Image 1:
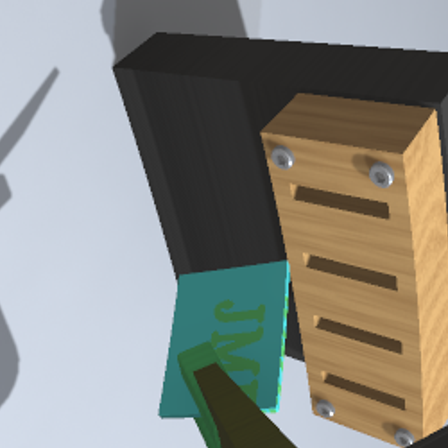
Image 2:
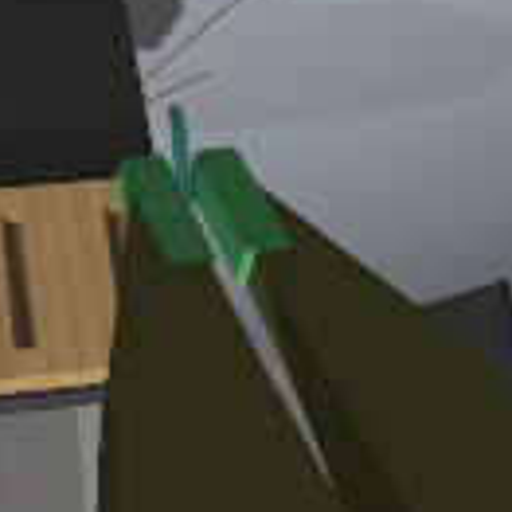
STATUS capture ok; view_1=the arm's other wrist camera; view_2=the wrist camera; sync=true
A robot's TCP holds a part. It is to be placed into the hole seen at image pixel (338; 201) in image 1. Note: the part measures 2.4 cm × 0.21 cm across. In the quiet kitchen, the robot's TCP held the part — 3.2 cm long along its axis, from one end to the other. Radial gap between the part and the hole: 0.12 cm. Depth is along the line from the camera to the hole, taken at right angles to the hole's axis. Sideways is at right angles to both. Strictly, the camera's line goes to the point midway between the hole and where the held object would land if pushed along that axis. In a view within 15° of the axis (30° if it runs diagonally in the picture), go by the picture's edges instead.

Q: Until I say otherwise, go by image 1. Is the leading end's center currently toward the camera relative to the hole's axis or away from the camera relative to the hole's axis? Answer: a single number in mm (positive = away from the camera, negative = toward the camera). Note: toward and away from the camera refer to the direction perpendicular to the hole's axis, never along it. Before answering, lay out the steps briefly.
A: Image 1: leading end at (233, 270), hole at (338, 201)
Image 2: leading end at (180, 175), hole at (123, 269)
Let g be the gap along the axis, d the offset away from image 1's camera, and s the offset downward in image 1
s ≈ -7.2 mm
In image 1 it looks 24.8 mm out along the axis: 0.75 g + 0.66 d + 0.02 s = 24.8
In image 2 it looks -4.7 mm across the axis (down is positive): -0.98 d + 0.22 s = -4.7
Solving: g = 30.5 mm, d = 3.2 mm
Answer: 3.2
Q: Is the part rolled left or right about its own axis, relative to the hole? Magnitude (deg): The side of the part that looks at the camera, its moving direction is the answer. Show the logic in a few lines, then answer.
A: Across its leading end, its midline runs from (180, 276) to (288, 262)
Matched to the hole, that would run from (180, 276) to (288, 262)
So it's rolled about 0°
Answer: 0 degrees
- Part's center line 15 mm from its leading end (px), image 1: (227, 335)
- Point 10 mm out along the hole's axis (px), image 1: (316, 228)
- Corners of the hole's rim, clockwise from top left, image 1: (289, 183), (388, 203), (390, 220), (292, 199)
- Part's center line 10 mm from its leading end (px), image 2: (182, 185)
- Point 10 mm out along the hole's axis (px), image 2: (139, 254)
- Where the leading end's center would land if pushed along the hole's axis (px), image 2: (129, 230)
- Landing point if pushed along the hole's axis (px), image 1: (309, 187)
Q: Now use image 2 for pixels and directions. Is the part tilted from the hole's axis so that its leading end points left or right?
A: Right
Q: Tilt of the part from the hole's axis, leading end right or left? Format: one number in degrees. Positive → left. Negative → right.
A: -20
